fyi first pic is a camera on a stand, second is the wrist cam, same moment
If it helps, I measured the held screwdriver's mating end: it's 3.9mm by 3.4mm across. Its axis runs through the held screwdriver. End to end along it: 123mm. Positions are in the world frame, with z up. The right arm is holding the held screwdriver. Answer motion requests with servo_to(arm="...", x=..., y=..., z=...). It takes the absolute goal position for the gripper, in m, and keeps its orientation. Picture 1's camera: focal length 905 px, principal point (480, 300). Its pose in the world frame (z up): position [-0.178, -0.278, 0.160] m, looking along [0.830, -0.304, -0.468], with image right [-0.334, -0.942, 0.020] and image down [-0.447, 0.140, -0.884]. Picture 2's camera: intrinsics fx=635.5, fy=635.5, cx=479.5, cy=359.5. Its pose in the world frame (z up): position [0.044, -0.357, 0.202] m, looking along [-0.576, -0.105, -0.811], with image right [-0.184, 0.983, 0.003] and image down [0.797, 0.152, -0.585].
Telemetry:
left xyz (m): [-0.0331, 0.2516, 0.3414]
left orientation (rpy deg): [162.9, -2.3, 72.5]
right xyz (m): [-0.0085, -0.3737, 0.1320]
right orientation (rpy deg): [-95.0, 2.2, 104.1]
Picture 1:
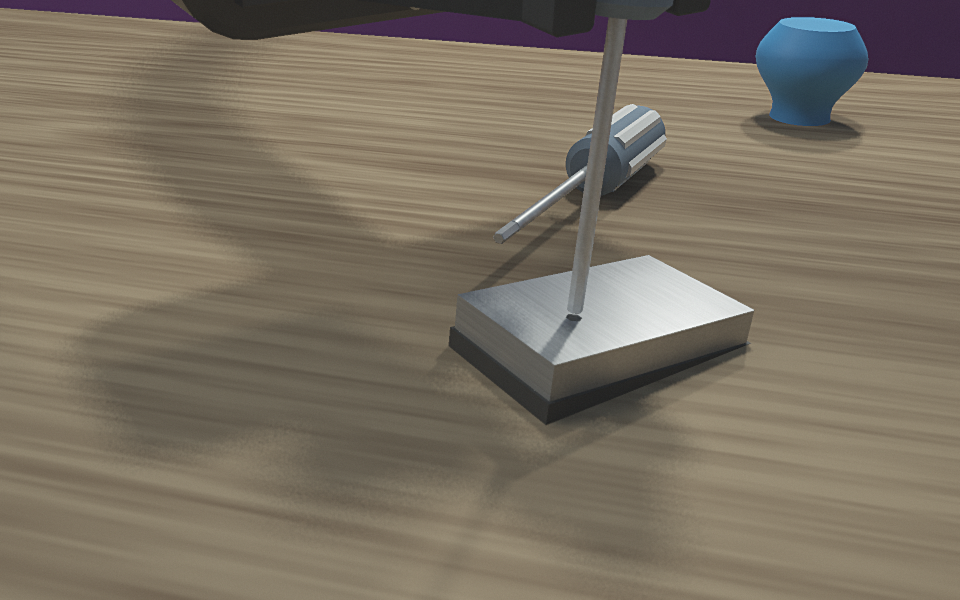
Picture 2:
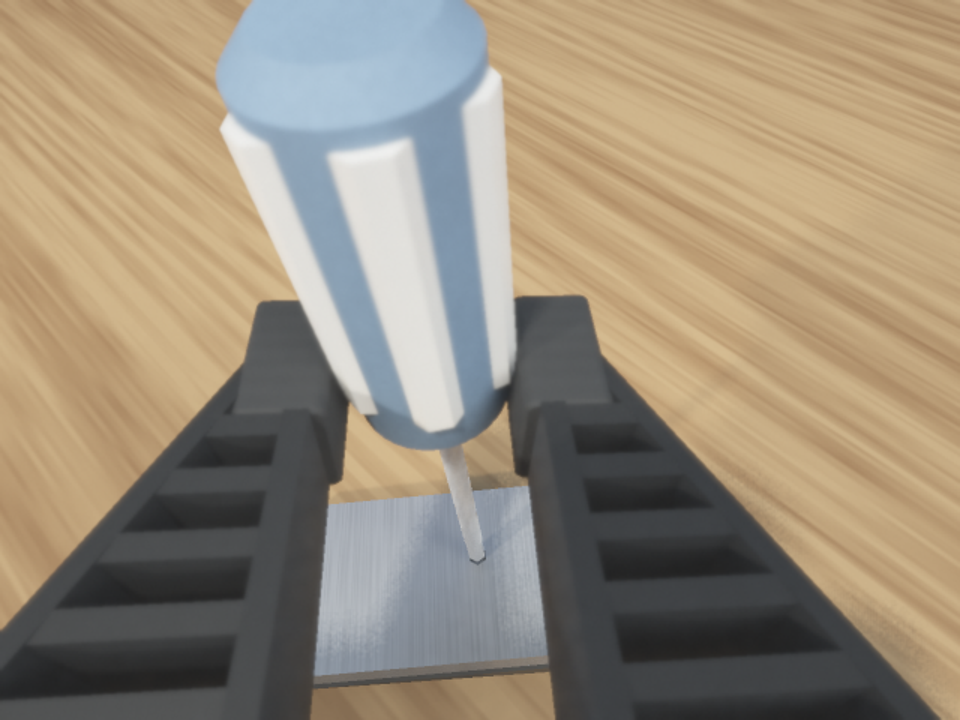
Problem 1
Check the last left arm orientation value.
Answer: [162.9, -2.3, 72.5]

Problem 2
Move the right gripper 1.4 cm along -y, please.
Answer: servo_to(arm="right", x=-0.0085, y=-0.3877, z=0.1320)
